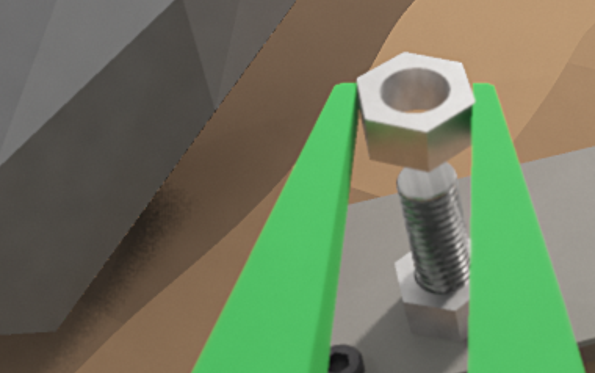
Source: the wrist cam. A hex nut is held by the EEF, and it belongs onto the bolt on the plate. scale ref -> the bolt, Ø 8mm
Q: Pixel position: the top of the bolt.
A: (426, 177)
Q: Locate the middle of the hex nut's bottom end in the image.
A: (417, 132)
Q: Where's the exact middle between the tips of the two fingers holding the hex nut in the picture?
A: (415, 95)
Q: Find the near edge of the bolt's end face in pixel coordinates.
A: (429, 197)
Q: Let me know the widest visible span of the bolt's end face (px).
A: 60 px
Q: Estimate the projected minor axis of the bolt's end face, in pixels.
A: 40 px
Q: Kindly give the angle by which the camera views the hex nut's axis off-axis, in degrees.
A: 47°
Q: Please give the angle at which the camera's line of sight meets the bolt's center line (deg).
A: 49°
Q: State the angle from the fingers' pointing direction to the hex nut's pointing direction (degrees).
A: 90°
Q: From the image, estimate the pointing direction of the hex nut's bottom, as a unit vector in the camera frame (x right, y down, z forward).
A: [0.00, 0.75, 0.66]
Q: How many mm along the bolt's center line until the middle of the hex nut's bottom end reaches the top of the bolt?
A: 7.5 mm
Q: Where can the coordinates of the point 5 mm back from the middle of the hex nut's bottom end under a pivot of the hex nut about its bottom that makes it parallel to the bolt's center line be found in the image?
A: (411, 100)
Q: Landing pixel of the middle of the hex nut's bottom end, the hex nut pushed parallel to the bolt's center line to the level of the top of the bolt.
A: (426, 178)
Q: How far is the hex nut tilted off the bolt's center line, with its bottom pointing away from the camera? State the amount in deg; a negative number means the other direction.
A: 4
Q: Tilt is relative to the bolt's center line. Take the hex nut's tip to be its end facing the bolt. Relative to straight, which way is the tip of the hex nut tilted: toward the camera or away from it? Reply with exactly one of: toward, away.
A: away
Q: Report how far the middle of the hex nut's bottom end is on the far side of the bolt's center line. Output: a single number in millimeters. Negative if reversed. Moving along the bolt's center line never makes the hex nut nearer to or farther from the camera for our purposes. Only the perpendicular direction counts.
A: -0.1
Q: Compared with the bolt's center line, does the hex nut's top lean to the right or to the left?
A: Right
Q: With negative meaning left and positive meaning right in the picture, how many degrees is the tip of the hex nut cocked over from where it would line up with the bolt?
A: -6°
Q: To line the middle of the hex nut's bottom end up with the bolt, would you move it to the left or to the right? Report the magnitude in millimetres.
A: Left, 0.1 mm
